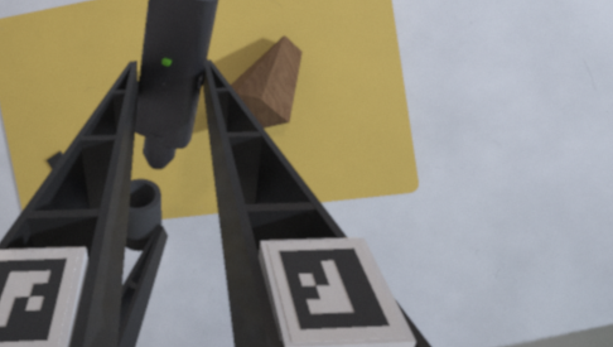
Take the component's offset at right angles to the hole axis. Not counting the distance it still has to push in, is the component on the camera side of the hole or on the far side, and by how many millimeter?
On the camera side, 4.6 mm.
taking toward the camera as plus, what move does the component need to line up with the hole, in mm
-4.6 mm
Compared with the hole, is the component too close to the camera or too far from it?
Too close
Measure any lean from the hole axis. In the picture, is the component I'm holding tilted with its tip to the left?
Yes
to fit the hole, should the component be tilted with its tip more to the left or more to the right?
right
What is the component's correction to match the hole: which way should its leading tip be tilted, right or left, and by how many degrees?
Right, 9 degrees
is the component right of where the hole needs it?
yes
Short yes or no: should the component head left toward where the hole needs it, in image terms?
Yes
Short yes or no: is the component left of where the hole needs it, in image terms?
No
